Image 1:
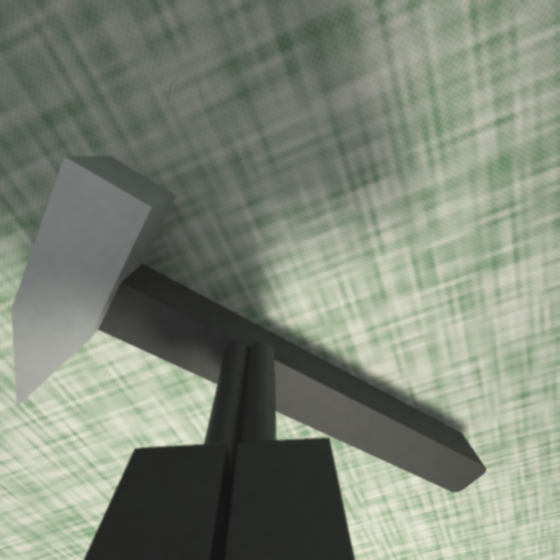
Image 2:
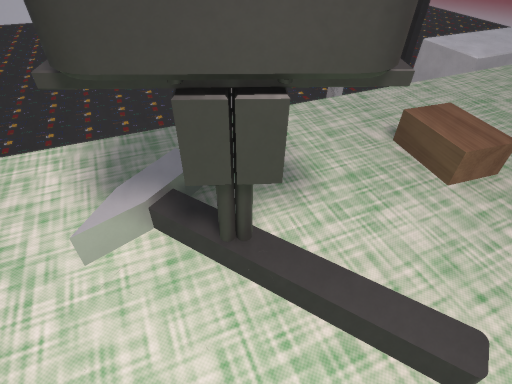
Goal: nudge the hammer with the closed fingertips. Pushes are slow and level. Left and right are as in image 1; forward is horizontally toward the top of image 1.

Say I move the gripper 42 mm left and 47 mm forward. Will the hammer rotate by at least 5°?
Yes

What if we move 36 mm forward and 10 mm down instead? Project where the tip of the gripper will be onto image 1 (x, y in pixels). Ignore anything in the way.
[248, 257]

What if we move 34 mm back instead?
[254, 436]

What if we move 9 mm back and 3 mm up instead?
[251, 394]

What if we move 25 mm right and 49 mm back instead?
[315, 462]

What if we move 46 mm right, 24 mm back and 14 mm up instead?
[389, 450]

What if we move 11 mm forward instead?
[249, 338]
